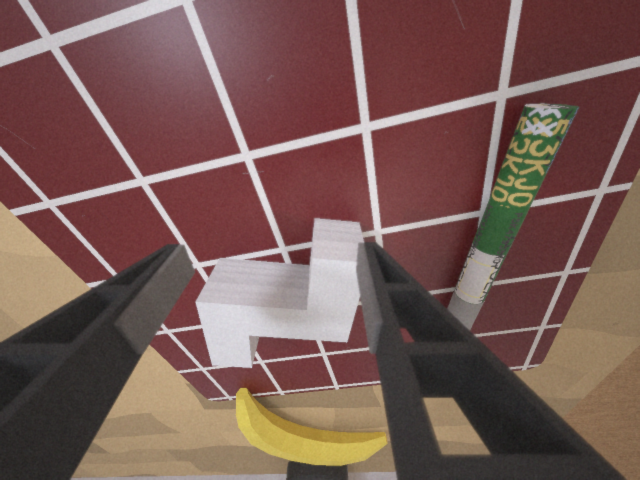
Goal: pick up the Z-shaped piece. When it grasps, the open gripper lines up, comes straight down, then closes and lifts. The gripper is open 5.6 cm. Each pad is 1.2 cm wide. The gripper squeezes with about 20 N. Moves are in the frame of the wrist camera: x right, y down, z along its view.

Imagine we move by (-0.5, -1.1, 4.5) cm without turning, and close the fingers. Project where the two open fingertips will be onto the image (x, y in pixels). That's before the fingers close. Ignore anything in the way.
(226, 231) and (334, 229)

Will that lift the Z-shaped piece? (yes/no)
no

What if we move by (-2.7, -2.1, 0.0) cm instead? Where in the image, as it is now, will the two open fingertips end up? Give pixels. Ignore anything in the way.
(111, 197) and (277, 195)

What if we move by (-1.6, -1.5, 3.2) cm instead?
(192, 220) and (311, 219)
